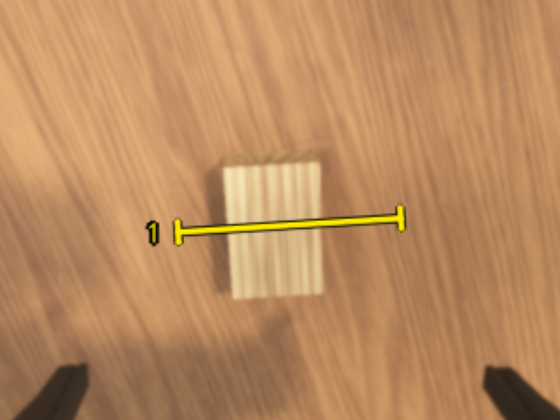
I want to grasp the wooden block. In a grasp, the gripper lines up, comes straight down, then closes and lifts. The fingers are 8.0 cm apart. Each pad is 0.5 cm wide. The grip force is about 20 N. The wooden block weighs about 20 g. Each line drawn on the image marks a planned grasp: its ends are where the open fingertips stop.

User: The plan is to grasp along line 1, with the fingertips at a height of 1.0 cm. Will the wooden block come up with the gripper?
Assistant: Yes
